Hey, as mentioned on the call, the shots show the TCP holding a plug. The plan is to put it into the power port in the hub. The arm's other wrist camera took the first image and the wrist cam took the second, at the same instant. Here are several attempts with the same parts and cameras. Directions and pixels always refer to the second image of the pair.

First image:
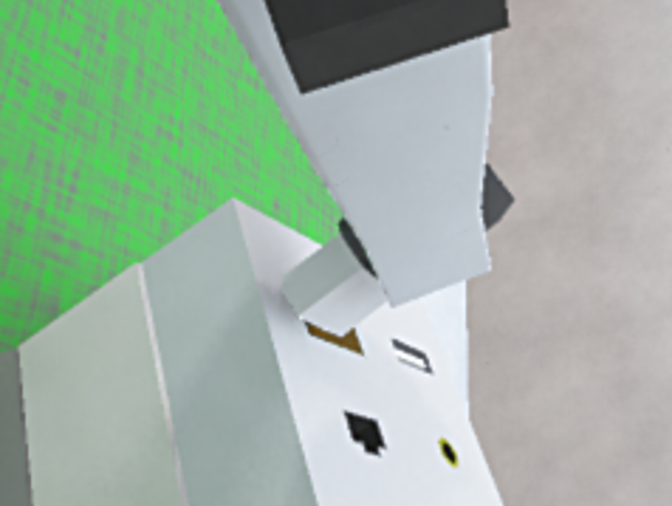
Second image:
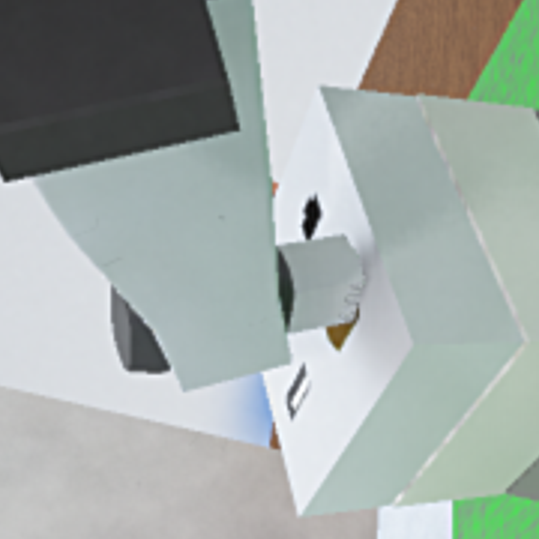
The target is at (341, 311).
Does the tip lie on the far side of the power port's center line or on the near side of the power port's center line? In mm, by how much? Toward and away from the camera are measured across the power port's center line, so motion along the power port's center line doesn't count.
near side, 7.8 mm
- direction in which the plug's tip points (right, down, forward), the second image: [0.87, -0.19, 0.45]

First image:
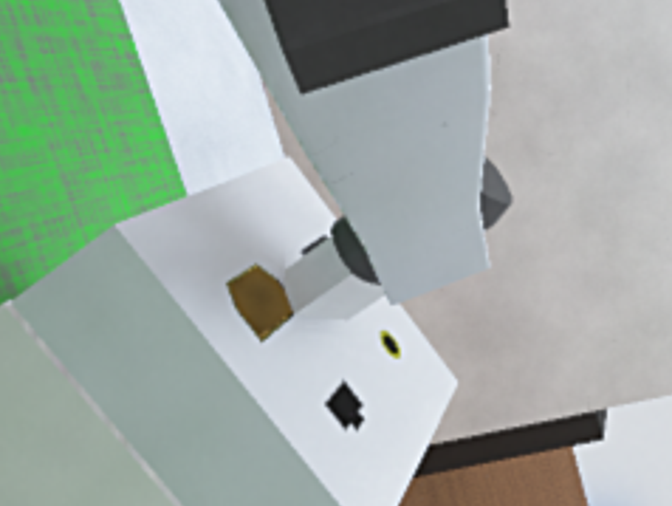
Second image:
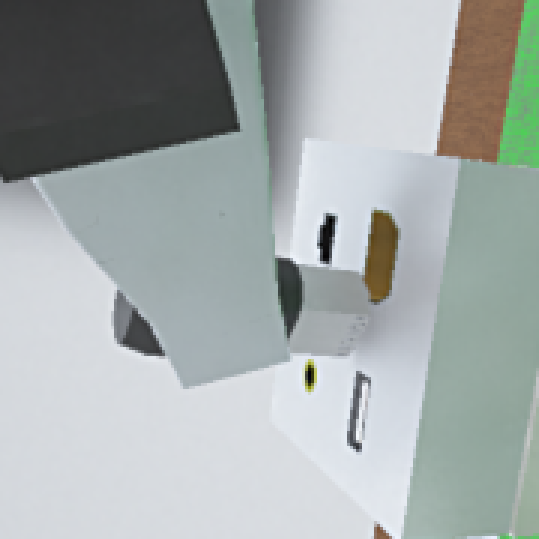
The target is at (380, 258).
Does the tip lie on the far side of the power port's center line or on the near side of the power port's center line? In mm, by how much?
far side, 8.7 mm
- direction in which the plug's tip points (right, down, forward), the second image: [0.86, 0.09, 0.50]

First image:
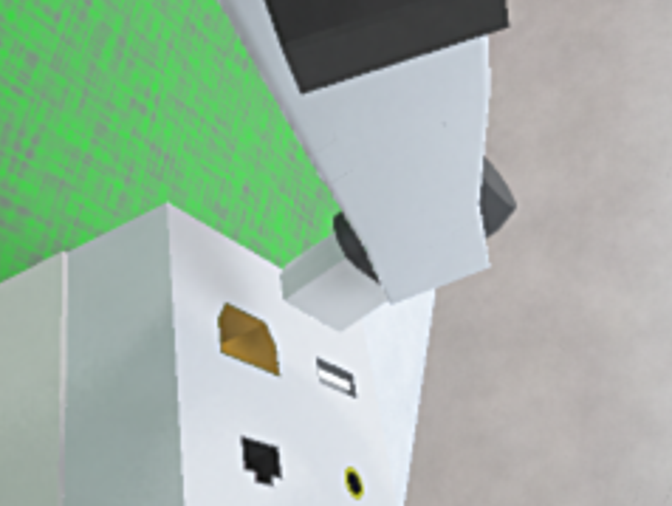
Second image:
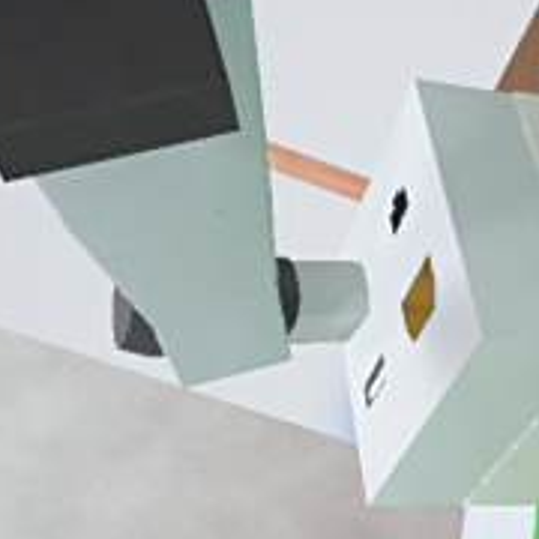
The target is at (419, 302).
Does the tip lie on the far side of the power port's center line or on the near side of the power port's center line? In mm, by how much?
near side, 2.3 mm
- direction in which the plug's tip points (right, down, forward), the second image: [0.88, -0.01, 0.47]

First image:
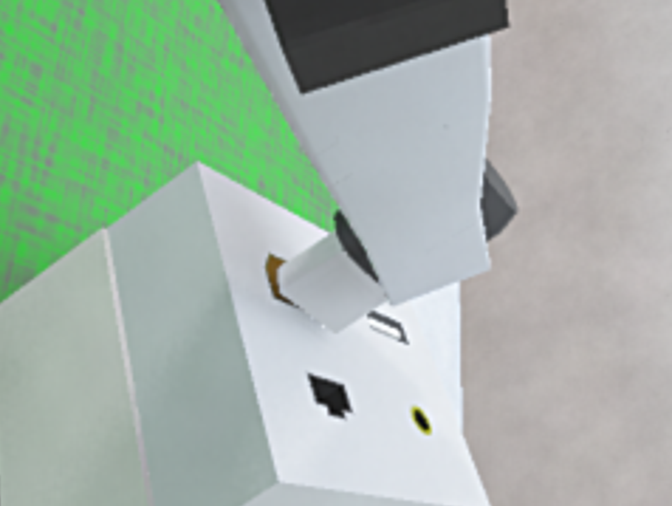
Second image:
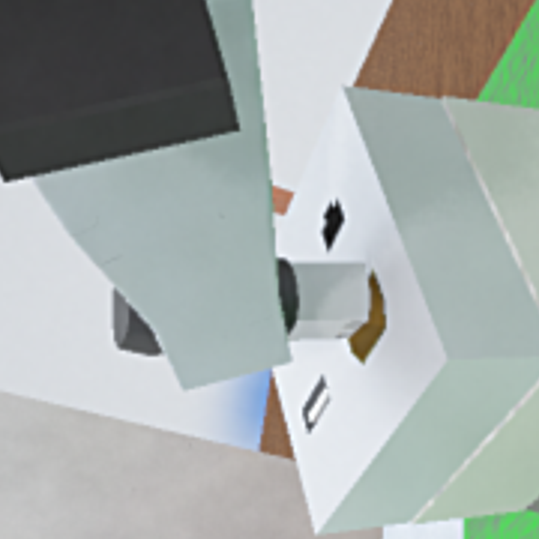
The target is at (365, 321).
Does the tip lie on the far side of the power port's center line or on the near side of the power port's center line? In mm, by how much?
far side, 1.9 mm
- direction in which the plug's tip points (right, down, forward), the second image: [0.90, -0.03, 0.44]
